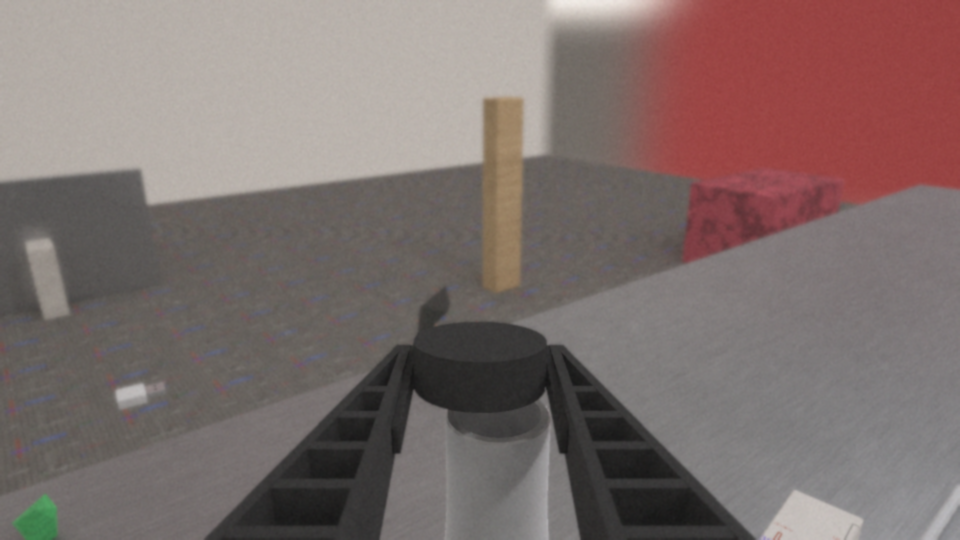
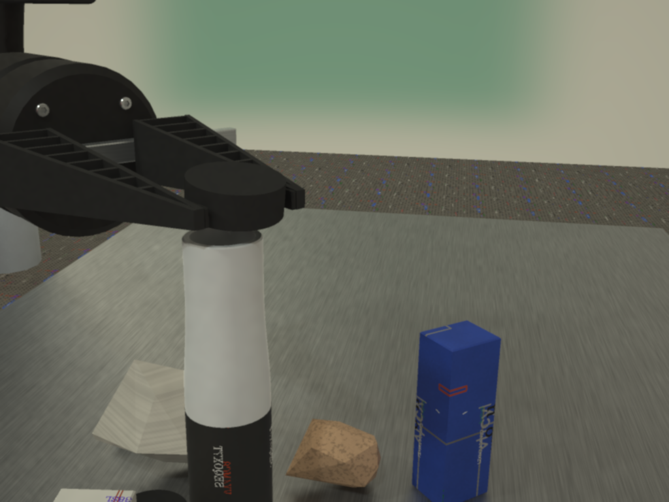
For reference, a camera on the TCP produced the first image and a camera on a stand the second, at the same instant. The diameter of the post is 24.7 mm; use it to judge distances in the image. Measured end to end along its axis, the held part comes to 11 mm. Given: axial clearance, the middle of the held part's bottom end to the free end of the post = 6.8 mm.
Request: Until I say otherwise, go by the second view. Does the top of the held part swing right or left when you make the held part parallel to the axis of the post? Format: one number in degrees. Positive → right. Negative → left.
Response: -4
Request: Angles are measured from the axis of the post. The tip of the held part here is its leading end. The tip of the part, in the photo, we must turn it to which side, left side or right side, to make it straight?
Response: right
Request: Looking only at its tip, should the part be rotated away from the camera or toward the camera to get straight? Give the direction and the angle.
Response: Toward the camera, 7°
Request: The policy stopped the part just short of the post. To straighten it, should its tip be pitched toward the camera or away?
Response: Its tip should be pitched toward the camera.
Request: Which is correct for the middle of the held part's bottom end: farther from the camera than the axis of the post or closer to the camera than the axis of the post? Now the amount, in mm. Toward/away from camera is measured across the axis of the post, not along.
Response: Farther, 2 mm
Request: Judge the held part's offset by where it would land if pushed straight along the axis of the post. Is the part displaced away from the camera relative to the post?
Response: Yes
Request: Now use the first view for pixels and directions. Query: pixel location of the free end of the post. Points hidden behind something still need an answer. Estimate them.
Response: (497, 412)
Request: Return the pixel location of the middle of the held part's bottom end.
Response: (479, 386)
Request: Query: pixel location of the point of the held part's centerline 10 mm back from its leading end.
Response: (480, 344)
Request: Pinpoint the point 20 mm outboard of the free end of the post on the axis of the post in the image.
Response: (498, 334)
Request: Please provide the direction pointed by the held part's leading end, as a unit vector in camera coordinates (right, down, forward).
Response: [-0.01, 0.98, 0.19]
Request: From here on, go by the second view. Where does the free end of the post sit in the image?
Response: (222, 235)
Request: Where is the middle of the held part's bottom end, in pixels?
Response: (234, 212)
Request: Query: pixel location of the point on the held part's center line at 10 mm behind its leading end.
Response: (235, 181)
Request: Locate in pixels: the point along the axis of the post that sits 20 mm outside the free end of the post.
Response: (220, 171)
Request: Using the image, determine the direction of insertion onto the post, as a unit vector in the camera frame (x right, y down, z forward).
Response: [-0.01, 0.95, 0.31]
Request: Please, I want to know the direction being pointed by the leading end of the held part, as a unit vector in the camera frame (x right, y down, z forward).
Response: [-0.10, 0.91, 0.41]
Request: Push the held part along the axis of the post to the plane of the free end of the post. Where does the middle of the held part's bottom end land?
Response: (234, 233)
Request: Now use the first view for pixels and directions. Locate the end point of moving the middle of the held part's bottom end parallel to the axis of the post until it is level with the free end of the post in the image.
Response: (479, 411)
